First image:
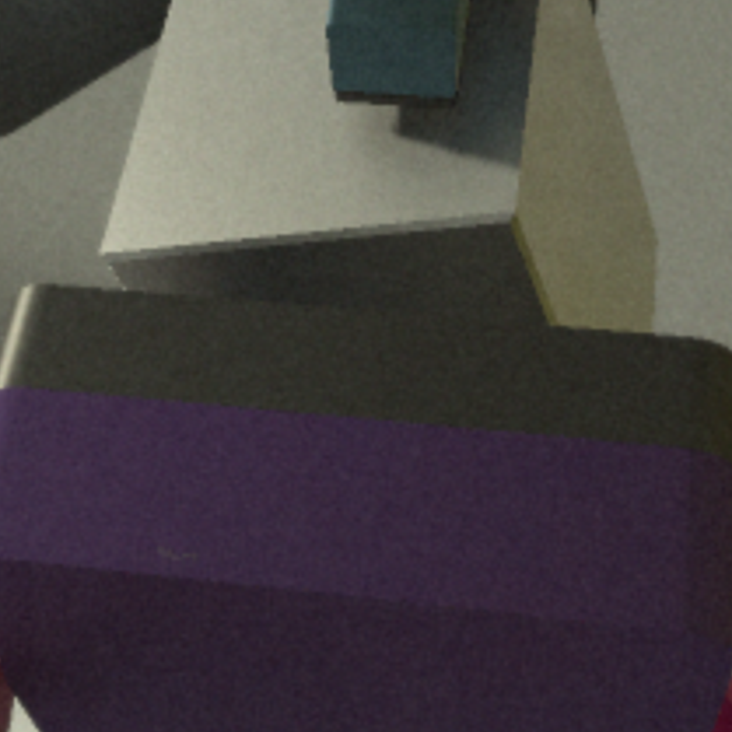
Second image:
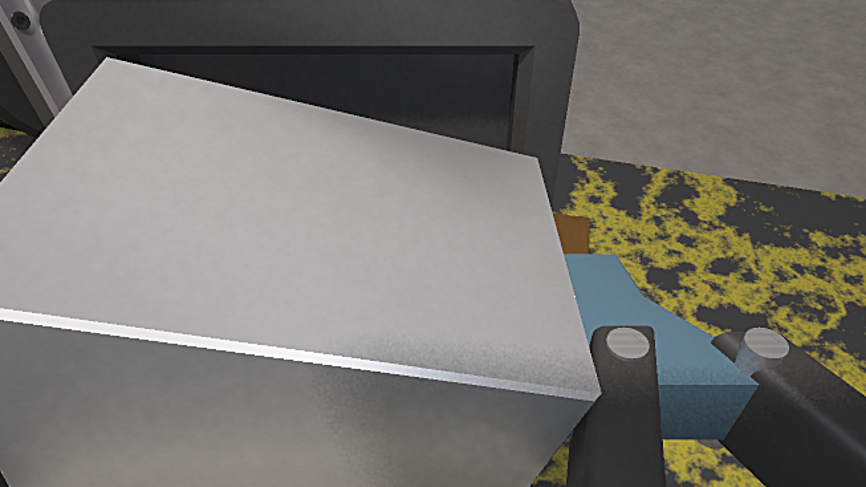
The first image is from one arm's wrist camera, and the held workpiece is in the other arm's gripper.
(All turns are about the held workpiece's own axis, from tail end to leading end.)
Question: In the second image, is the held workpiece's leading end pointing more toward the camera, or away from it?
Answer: Away

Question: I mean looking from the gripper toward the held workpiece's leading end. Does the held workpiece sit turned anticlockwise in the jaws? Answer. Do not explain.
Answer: No

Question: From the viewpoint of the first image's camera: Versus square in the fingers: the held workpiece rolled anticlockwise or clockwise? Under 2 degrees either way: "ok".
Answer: Anticlockwise

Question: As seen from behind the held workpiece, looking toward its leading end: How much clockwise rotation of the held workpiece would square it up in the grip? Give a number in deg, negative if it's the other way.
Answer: -15
